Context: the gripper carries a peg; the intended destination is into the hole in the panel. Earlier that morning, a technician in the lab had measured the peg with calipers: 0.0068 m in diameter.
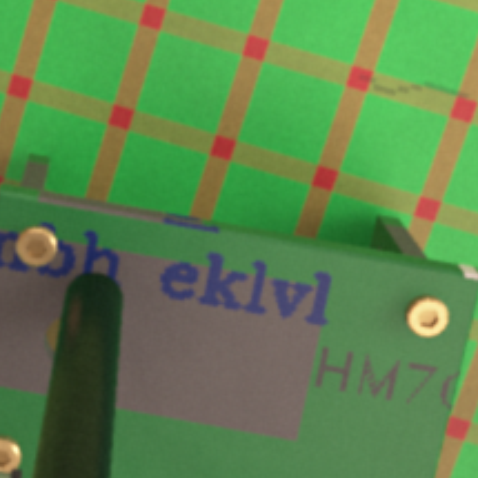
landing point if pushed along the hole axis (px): (94, 296)
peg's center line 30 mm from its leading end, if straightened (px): (87, 424)
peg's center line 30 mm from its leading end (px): (75, 442)
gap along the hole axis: 0.4 mm
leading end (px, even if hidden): (94, 297)
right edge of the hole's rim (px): (106, 345)
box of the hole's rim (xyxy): [44, 313, 106, 372]
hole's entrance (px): (75, 343)
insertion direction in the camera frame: [0.07, -0.17, 0.98]
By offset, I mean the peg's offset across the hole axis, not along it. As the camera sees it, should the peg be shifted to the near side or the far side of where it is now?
the far side
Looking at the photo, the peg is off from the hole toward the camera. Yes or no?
Yes
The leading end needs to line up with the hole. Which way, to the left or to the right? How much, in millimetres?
left, 1.8 mm
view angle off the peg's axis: 25.8°
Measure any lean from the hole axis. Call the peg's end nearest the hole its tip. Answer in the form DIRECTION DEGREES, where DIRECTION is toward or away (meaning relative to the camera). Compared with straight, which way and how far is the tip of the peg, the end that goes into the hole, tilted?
toward 3.7
